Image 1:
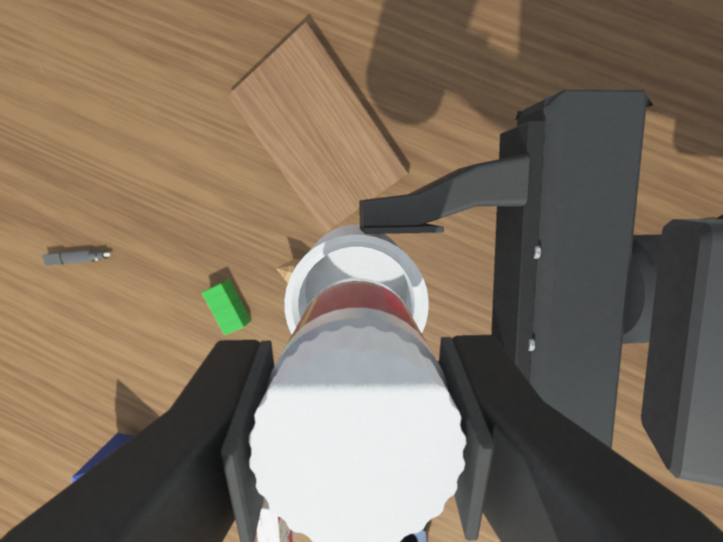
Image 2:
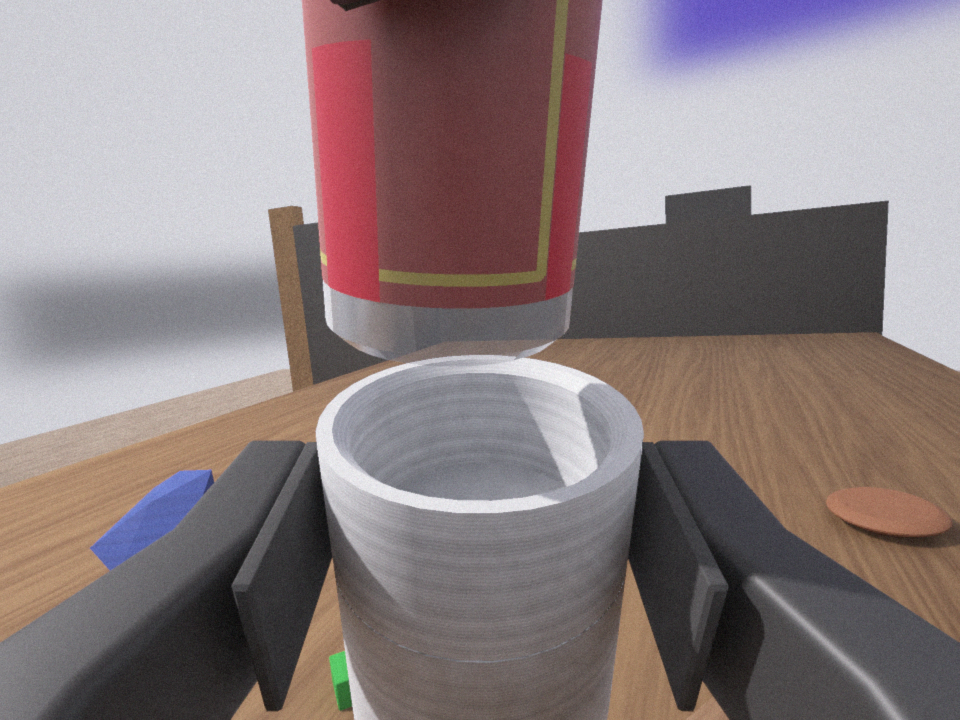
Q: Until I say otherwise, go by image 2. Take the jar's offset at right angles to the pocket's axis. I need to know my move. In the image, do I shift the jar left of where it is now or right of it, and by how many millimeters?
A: Right of it, 4.4 mm
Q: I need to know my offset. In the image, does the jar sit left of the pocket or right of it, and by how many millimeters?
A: Left of it, 4.4 mm
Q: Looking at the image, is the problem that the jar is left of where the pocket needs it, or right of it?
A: It's left of it.
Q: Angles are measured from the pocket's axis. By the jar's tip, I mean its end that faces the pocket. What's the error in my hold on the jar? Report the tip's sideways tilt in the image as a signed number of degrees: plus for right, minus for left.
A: -2°
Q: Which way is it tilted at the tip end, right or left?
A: left
